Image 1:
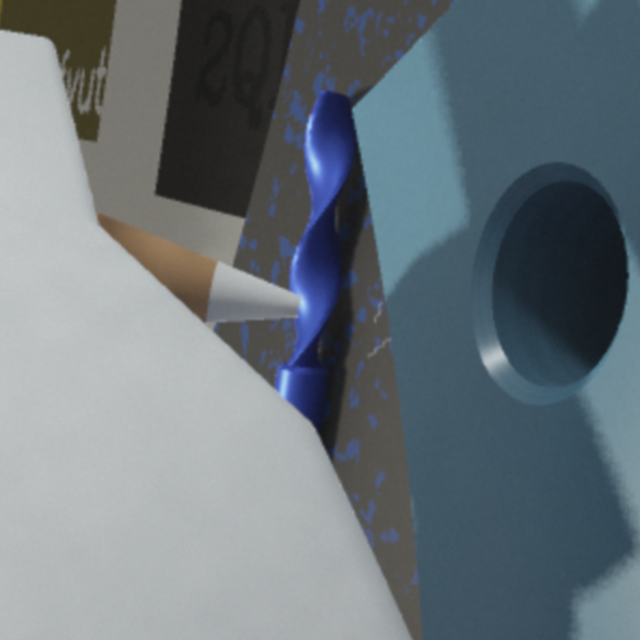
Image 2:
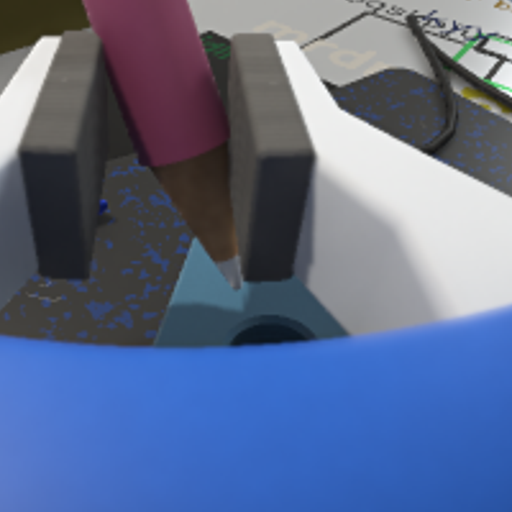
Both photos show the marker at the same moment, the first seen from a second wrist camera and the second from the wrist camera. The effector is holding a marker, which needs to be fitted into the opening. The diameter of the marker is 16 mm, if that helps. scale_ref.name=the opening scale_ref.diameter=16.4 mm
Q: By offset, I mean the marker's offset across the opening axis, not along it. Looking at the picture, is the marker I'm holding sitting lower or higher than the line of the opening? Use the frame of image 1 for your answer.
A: lower
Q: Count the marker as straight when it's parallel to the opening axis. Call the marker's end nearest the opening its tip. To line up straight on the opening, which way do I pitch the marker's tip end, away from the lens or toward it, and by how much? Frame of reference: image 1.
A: Away from the lens, 31°
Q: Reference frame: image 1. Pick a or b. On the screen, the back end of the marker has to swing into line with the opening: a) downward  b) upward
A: a
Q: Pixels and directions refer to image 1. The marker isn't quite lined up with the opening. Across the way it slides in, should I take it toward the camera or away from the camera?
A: toward
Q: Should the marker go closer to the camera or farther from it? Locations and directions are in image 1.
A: Closer
